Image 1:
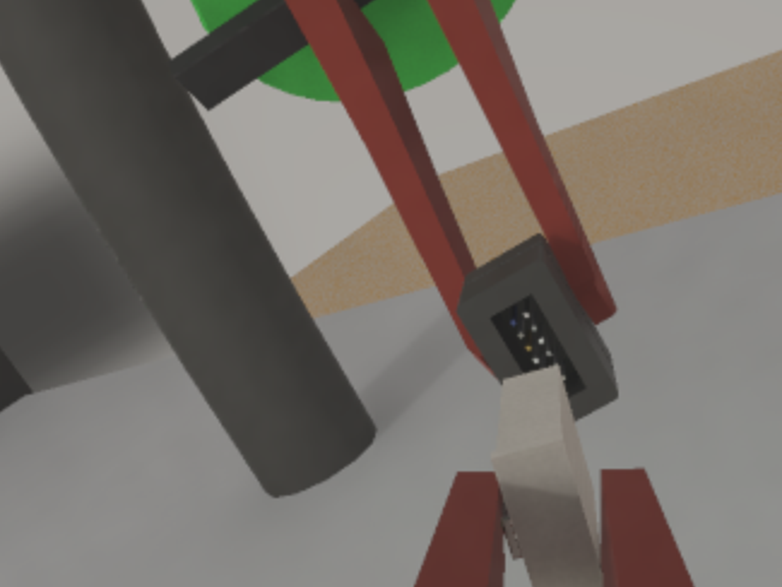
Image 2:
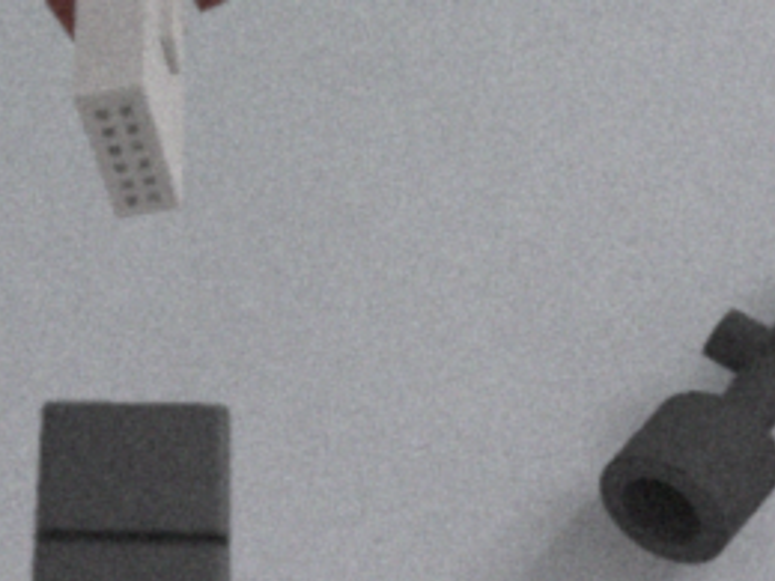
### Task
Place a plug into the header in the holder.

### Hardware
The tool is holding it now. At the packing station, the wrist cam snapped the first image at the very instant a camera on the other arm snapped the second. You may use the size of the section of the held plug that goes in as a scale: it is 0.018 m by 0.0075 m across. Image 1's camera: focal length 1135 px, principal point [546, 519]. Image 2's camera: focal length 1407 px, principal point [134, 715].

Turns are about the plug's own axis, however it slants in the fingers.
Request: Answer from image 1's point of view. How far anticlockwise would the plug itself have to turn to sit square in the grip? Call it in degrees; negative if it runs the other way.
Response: -14.6

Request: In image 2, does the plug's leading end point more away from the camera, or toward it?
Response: toward

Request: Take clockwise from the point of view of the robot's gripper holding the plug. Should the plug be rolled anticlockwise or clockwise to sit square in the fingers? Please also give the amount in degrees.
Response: 14.6° clockwise

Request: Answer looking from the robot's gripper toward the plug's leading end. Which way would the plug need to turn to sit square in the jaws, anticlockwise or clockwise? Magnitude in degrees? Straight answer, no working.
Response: 14.6° clockwise

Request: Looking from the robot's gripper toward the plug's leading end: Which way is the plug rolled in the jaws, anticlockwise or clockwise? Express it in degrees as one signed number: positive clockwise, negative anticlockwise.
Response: -14.6
